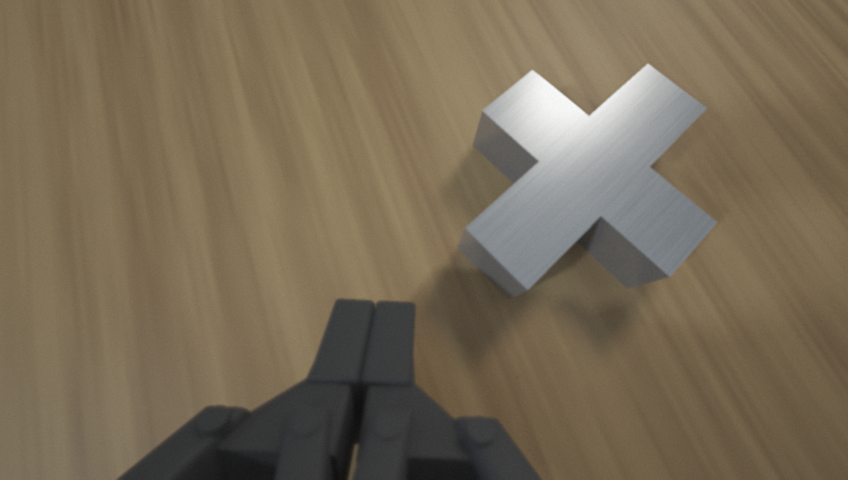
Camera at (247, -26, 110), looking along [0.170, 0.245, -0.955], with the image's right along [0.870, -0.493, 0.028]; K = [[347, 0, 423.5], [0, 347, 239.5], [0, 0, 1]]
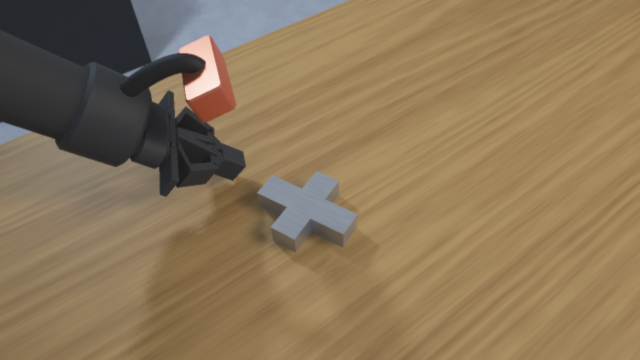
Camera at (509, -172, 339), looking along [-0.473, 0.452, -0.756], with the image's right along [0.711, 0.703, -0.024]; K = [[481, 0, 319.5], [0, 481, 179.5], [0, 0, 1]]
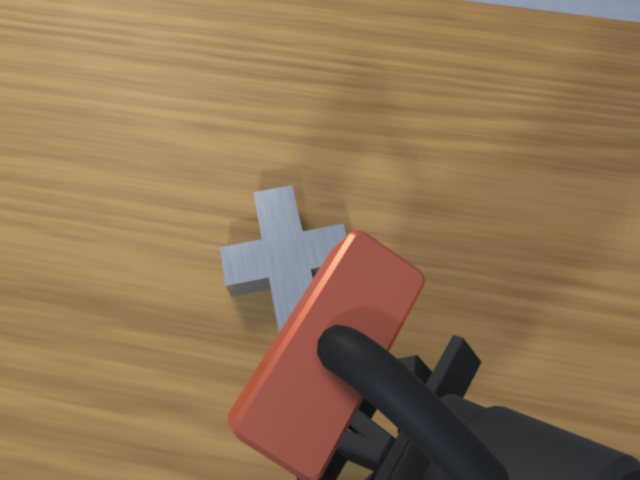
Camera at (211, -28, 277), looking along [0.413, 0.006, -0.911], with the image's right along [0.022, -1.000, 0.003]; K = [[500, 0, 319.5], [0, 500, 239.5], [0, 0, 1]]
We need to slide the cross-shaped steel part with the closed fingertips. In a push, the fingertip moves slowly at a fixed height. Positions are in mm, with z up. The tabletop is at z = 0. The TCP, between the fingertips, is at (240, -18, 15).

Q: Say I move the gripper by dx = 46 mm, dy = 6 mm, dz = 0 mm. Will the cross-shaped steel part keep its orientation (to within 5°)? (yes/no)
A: yes

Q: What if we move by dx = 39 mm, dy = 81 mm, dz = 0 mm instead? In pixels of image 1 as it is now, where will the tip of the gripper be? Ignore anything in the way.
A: (368, 58)

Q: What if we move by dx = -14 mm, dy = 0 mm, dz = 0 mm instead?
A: (329, 358)
